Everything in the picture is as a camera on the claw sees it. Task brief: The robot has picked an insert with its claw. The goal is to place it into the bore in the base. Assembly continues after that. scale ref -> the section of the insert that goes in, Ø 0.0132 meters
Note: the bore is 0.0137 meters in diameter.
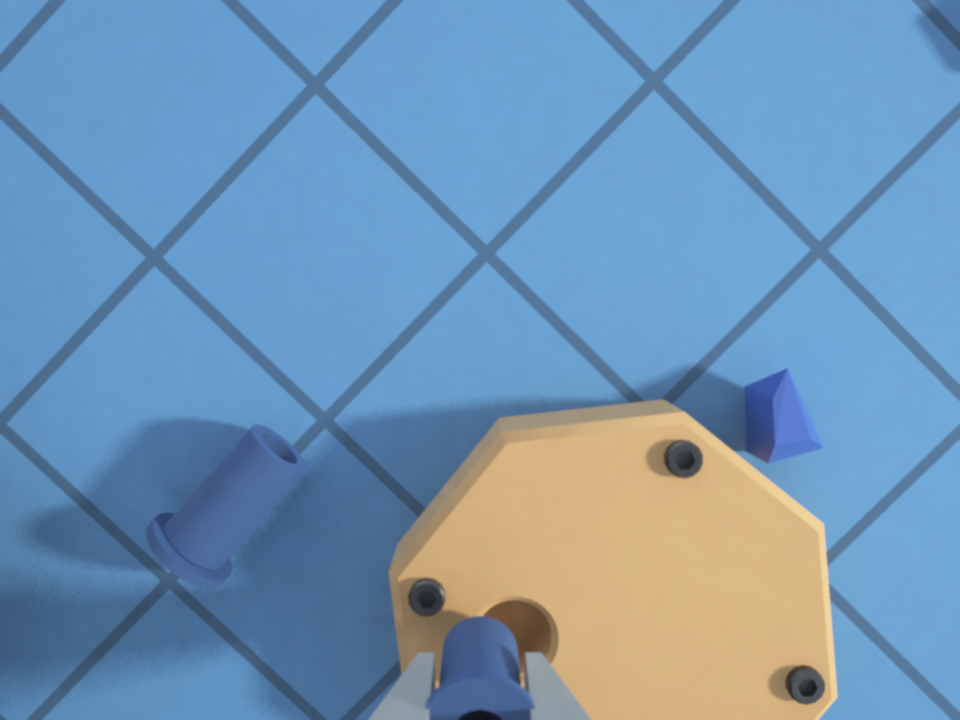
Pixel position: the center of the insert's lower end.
[480, 652]
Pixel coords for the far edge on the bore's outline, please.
[515, 676]
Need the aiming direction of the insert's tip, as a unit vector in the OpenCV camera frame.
[0.00, -0.08, 1.00]
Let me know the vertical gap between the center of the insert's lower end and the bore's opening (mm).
3.2 mm
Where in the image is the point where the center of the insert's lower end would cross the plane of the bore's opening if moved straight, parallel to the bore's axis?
[480, 644]
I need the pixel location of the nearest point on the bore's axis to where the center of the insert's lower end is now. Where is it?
[514, 647]
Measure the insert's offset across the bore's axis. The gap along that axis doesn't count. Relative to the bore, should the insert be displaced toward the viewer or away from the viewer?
Toward the viewer
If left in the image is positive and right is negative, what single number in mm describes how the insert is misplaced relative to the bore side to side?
+6.2 mm
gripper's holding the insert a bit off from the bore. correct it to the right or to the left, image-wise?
to the right
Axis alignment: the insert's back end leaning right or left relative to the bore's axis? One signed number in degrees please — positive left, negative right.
0
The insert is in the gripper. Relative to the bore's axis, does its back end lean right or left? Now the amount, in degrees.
0°
